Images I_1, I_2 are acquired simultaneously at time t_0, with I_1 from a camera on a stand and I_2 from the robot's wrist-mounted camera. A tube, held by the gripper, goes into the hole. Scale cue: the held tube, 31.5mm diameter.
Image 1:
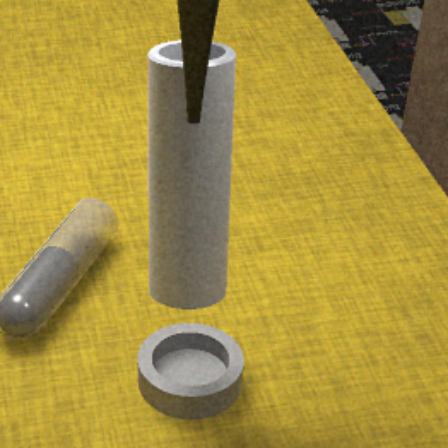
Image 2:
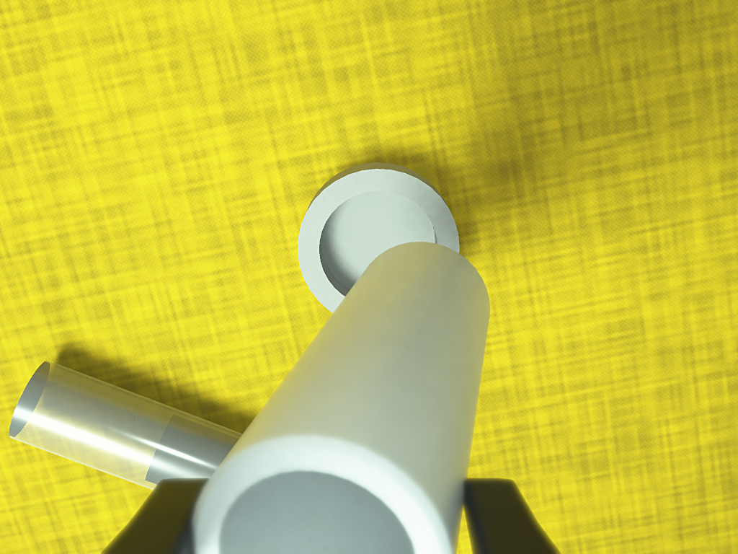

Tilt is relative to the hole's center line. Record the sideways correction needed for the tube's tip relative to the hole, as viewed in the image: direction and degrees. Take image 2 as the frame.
Left, 11°
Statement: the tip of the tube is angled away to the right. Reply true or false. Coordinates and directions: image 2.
true
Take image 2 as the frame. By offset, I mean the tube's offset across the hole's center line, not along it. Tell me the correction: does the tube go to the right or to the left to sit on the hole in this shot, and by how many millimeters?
To the left, 9 millimeters
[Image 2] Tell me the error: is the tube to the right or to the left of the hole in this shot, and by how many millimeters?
To the right, 9 millimeters
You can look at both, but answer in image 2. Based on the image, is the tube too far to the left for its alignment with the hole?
No
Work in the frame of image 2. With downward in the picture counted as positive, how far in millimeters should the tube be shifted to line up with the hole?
-2 mm
